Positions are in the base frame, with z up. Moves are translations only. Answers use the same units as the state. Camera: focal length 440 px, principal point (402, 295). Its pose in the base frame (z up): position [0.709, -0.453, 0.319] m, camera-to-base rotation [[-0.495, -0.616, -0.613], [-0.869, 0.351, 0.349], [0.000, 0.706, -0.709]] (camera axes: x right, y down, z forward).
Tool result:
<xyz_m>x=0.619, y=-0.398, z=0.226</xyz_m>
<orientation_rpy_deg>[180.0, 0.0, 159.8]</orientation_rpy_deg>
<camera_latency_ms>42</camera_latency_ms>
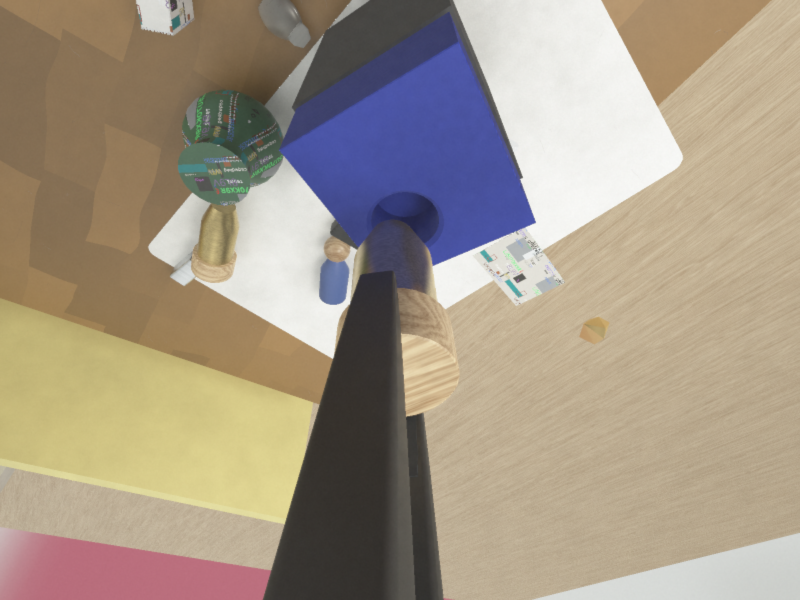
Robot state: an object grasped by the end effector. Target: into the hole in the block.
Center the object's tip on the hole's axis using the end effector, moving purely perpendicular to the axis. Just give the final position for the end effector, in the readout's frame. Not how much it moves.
x=0.614, y=-0.402, z=0.226
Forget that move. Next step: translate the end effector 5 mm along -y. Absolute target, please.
x=0.619, y=-0.403, z=0.226
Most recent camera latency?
42 ms
